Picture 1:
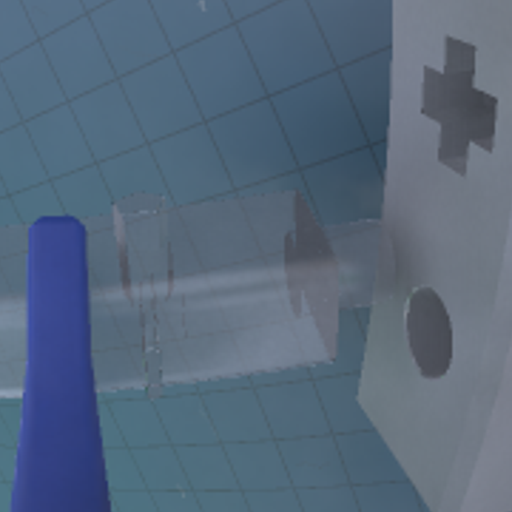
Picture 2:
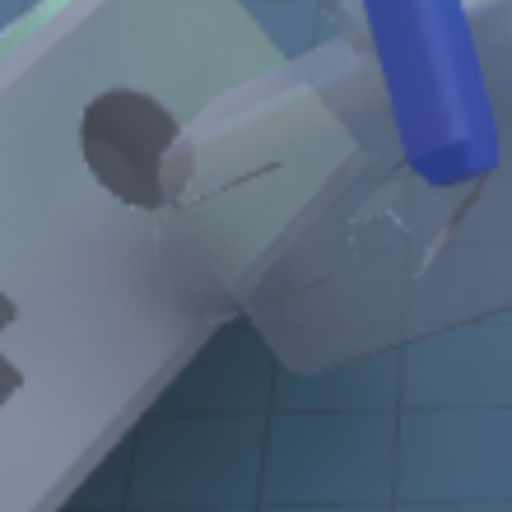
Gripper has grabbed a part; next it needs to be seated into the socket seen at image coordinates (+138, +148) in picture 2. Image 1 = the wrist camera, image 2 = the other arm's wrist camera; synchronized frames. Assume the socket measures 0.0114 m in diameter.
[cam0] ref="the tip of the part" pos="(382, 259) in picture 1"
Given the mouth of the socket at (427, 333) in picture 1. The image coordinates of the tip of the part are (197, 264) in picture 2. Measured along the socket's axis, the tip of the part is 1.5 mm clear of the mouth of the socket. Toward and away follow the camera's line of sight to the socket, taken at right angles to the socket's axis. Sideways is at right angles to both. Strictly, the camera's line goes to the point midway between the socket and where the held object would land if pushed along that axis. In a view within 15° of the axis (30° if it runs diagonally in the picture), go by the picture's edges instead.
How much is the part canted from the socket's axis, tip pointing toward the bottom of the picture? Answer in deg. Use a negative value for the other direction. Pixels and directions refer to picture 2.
-9

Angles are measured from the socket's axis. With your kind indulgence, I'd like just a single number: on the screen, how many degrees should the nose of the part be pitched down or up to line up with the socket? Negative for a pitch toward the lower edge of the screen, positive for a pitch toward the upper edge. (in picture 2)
-9°

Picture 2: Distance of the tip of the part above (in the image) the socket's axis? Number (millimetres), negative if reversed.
-11

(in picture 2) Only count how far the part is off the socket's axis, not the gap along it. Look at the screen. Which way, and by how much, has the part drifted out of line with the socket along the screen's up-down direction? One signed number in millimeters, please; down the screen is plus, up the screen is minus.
+11 mm

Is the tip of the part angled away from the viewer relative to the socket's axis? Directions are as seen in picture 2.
No

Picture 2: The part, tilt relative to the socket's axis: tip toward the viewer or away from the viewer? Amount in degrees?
6 deg toward
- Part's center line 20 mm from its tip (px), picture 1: (233, 283)
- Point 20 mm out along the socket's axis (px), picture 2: (259, 51)
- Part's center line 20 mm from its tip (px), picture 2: (357, 199)
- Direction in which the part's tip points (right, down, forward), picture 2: [-0.73, 0.18, 0.66]
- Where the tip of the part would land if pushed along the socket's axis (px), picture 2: (189, 270)
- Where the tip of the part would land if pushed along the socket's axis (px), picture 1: (392, 257)

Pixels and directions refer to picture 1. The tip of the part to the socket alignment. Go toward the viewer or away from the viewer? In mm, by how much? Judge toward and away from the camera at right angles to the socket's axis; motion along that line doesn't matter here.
6 mm toward

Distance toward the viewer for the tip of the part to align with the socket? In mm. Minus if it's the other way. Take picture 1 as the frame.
6
